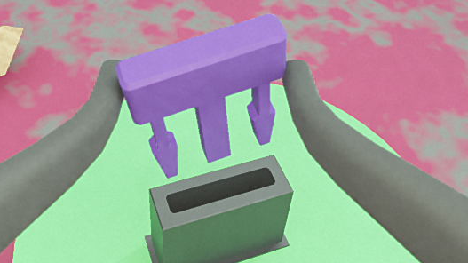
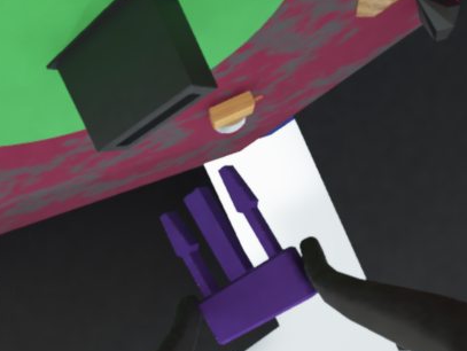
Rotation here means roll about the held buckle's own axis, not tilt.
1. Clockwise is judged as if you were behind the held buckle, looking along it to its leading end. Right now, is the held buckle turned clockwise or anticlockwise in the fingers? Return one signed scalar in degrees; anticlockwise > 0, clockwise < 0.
+19
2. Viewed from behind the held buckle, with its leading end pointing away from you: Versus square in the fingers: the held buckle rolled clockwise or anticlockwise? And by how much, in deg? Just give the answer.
19° anticlockwise
